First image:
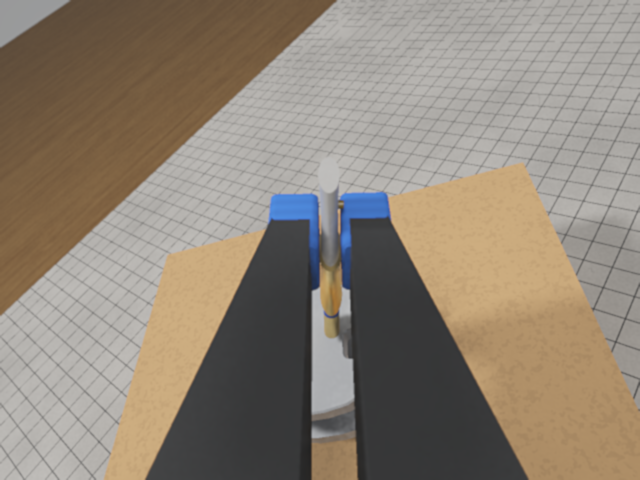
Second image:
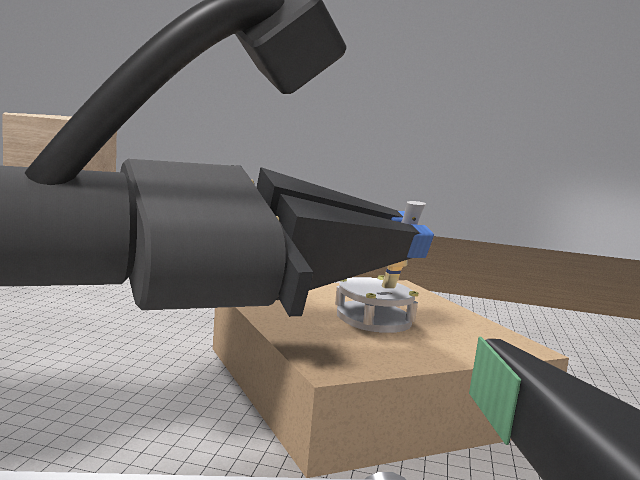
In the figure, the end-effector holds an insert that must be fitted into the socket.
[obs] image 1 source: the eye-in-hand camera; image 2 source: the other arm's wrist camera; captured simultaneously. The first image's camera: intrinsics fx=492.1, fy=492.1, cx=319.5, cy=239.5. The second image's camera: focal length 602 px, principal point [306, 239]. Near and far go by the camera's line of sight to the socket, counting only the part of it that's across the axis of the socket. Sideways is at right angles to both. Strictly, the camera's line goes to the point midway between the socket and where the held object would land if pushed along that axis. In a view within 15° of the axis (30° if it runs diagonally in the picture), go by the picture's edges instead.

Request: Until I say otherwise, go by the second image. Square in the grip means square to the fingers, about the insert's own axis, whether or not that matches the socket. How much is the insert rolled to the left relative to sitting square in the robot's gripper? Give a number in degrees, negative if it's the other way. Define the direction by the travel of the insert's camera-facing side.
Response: 0
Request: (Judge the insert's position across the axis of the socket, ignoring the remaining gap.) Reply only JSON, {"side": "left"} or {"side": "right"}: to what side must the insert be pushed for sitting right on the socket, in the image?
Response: {"side": "left"}
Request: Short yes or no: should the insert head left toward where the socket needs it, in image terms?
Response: Yes
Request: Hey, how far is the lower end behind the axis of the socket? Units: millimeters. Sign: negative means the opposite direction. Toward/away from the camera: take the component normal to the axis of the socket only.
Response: 5.8
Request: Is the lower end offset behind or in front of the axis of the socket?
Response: behind
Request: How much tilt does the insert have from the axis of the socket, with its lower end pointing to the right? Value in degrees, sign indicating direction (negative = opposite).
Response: -11
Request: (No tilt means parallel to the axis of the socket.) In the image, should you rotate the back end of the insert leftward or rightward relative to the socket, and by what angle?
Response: Leftward, 11°
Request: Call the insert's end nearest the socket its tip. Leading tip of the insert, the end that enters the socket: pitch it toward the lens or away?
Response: Toward the lens
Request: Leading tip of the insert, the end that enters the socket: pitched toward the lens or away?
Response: Away
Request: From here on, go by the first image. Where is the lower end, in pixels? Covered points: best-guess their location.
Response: [331, 325]
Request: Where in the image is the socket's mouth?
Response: [350, 343]
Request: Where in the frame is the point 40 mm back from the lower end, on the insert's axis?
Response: [329, 202]
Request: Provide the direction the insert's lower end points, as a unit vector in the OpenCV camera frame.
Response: [0.03, 0.70, 0.71]
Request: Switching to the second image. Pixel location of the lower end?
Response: [388, 286]
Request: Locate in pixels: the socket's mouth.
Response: [384, 293]
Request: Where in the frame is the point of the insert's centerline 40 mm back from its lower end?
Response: [412, 215]
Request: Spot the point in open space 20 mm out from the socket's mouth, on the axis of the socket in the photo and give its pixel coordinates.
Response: [388, 253]
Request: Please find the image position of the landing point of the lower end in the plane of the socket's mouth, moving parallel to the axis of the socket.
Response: [387, 290]
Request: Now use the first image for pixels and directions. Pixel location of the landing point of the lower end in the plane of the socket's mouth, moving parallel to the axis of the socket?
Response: [334, 330]
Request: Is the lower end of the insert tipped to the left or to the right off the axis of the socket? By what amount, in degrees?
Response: left, 17 deg
